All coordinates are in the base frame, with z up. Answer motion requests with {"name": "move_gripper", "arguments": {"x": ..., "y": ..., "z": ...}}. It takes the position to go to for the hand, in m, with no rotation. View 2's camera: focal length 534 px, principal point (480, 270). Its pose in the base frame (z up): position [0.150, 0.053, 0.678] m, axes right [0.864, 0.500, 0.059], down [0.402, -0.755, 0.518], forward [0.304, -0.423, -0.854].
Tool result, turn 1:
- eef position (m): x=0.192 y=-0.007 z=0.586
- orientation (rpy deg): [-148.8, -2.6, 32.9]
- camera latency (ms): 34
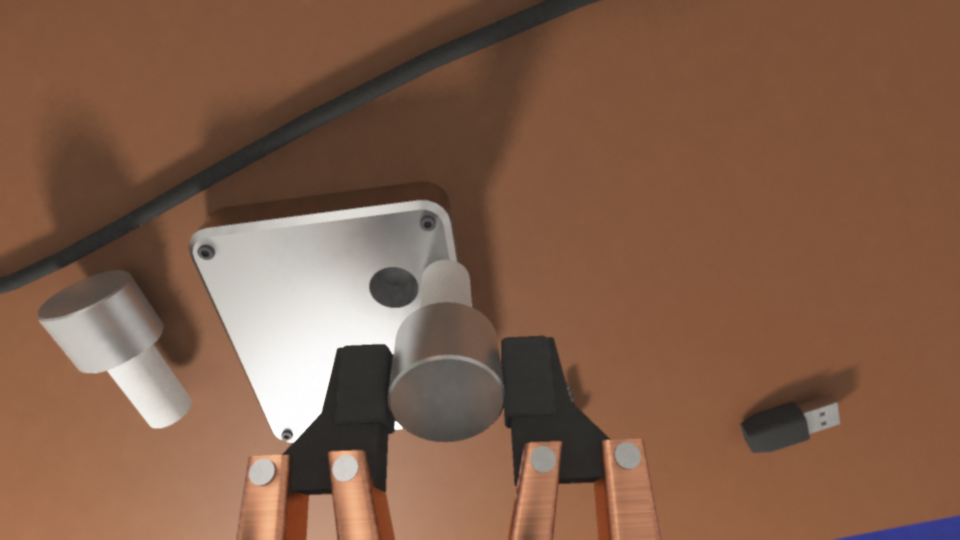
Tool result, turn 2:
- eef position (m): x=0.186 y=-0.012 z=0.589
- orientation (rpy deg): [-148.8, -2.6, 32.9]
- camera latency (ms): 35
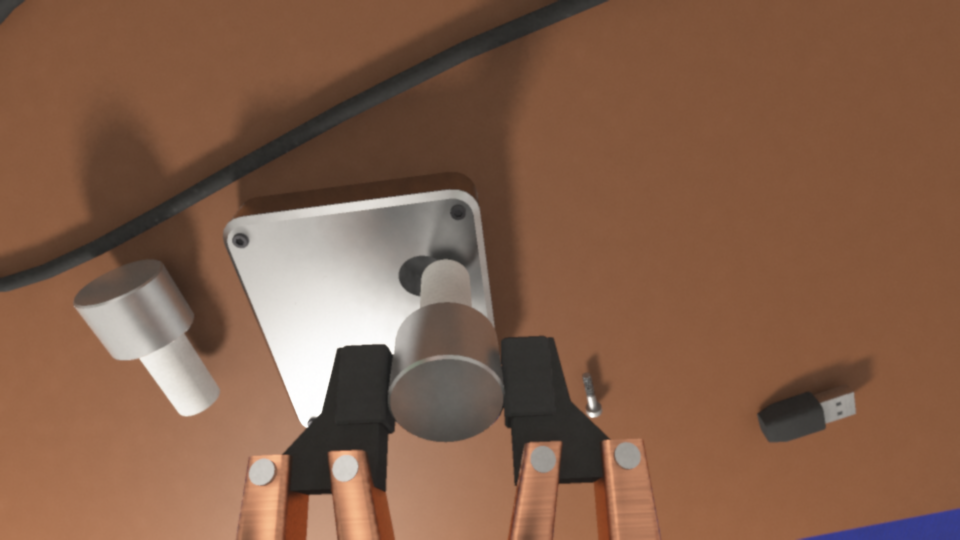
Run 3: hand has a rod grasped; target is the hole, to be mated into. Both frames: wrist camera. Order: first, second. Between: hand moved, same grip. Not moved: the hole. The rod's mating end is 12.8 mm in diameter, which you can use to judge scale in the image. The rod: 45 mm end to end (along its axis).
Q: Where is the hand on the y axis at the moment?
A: -0.012 m

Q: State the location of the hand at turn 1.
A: x=0.192 y=-0.007 z=0.586

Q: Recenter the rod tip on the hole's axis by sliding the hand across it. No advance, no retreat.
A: {"name": "move_gripper", "arguments": {"x": 0.181, "y": -0.016, "z": 0.589}}

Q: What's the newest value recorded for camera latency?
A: 35 ms

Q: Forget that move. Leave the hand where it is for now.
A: {"name": "move_gripper", "arguments": {"x": 0.186, "y": -0.012, "z": 0.589}}
